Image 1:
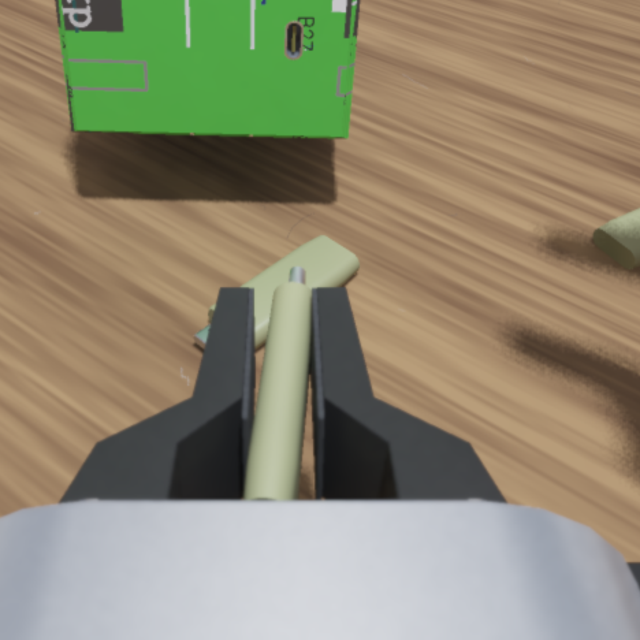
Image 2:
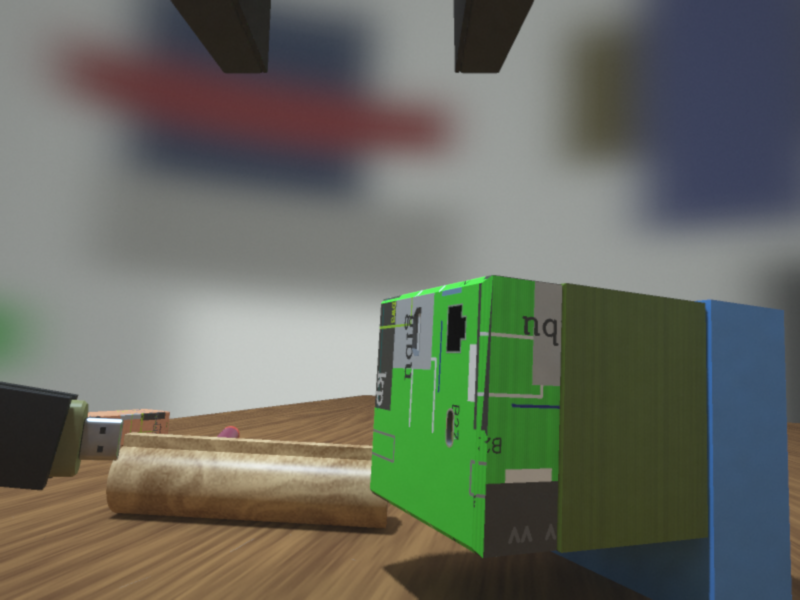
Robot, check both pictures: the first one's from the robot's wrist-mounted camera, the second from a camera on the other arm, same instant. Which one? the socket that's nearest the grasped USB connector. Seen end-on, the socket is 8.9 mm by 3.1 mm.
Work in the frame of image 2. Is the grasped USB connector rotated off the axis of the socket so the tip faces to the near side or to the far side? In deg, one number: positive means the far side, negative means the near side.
-5.4
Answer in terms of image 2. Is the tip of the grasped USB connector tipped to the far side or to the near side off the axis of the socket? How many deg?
5.4 degrees to the near side
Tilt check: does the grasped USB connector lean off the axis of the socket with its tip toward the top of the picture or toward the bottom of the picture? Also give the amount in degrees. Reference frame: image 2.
2.0 degrees down
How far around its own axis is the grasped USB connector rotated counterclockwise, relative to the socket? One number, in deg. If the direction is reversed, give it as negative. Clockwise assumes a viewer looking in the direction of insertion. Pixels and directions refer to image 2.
+1.7
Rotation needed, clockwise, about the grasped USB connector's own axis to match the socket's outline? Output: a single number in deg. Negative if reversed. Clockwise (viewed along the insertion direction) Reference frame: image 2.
+1.7
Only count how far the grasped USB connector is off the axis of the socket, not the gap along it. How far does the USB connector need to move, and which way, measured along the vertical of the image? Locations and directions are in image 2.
3 mm toward the top
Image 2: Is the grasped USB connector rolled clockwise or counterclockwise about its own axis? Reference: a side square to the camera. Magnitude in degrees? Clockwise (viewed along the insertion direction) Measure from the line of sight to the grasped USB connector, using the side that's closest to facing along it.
5.9 degrees clockwise
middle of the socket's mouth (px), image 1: [293, 40]
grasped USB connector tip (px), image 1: [297, 285]
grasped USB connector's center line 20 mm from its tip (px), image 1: [285, 381]
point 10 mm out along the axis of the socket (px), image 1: [294, 62]
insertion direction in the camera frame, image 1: [0.00, -0.57, 0.82]
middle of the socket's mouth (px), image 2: [449, 427]
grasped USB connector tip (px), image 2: [120, 439]
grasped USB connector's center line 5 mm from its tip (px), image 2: [93, 438]
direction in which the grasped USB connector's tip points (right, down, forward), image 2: [0.94, 0.12, 0.32]
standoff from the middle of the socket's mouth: 77 mm
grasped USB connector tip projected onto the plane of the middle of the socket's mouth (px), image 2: [449, 439]
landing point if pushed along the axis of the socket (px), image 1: [293, 51]
